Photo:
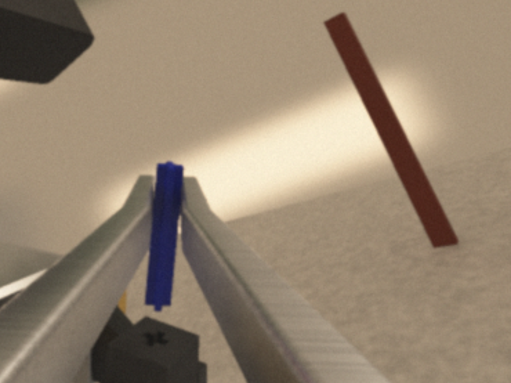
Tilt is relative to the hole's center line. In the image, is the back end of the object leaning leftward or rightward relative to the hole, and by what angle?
Rightward, 2°
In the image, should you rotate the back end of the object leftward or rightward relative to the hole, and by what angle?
Leftward, 2°
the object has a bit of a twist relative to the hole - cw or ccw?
ccw
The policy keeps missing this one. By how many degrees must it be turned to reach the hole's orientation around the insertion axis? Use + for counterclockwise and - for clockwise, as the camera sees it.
-33°
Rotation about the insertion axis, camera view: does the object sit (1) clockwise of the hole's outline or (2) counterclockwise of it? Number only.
2
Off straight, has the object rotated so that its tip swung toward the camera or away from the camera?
Away from the camera
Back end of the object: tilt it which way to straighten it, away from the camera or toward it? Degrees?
Away from the camera, 8°
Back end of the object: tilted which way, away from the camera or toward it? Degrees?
Toward the camera, 8°
